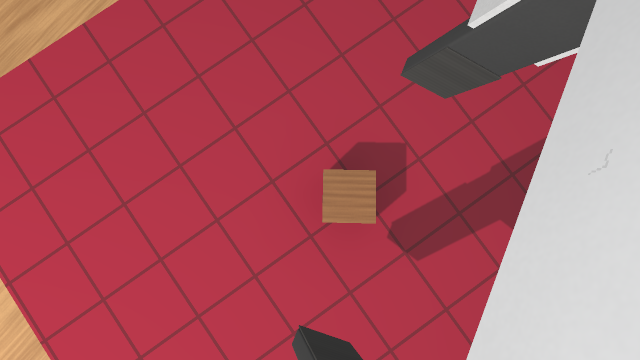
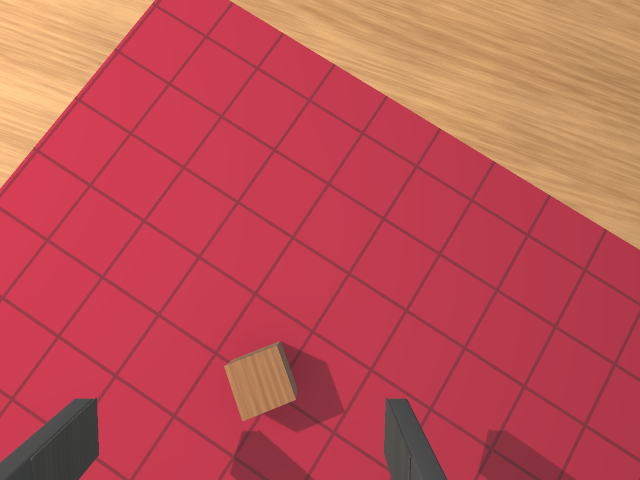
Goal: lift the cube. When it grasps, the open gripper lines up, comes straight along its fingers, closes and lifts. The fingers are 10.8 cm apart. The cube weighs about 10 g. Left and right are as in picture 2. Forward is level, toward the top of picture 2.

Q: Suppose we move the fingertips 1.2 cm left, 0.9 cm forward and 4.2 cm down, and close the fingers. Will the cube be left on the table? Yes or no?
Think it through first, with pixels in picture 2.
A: Open fingertips: [117, 380] and [342, 380]
Their height above the table: 1.5 cm
Way in: clear.
The fingers overlap it by 1.4 cm from their tips.
Width at the pads: 2.7 cm
Once gripped, the pads press on it head-on.
Weight: about 10 g
Center of mass: [262, 377]
The pads can hold that.
Answer: No

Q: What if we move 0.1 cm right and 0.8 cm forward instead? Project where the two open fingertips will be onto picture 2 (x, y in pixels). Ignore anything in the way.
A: [102, 402] and [385, 402]

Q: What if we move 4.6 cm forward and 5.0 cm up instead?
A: [19, 300] and [415, 303]
